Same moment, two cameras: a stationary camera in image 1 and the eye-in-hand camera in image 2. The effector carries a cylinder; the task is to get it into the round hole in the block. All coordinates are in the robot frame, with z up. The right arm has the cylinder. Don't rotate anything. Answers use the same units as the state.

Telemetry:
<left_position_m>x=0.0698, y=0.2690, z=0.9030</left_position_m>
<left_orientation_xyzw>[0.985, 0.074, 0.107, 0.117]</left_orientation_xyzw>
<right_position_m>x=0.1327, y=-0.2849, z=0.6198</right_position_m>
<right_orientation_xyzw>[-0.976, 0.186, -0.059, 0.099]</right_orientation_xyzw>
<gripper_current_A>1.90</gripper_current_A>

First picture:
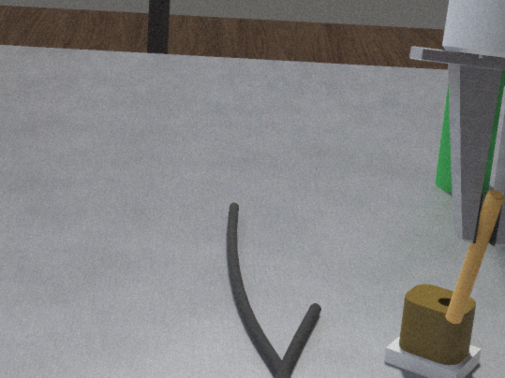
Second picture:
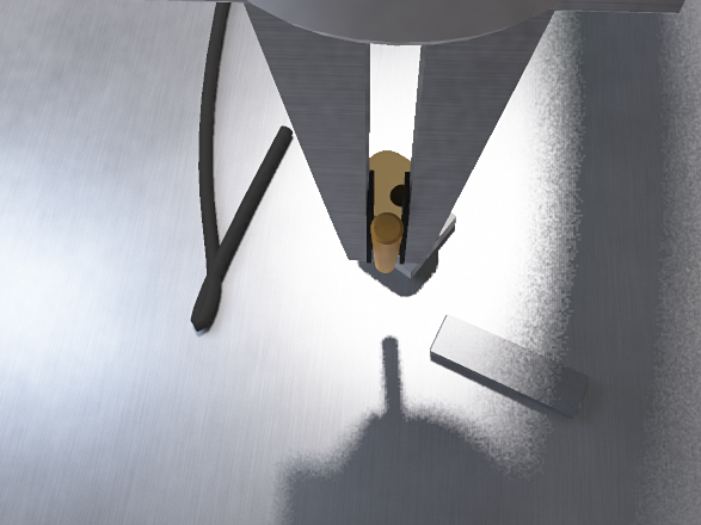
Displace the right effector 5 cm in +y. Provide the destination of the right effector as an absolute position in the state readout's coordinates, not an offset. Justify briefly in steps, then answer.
Now at x=0.1327, y=-0.2849, z=0.6198
Move by x=0.0000, y=0.0500, z=0.0000
x: 0.1327 + 0.0000 = 0.1327
y: -0.2849 + 0.0500 = -0.2349
z: 0.6198 + 0.0000 = 0.6198
Answer: x=0.1327, y=-0.2349, z=0.6198
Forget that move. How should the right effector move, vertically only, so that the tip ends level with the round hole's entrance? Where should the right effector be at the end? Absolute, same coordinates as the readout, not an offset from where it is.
x=0.1327, y=-0.2849, z=0.6141
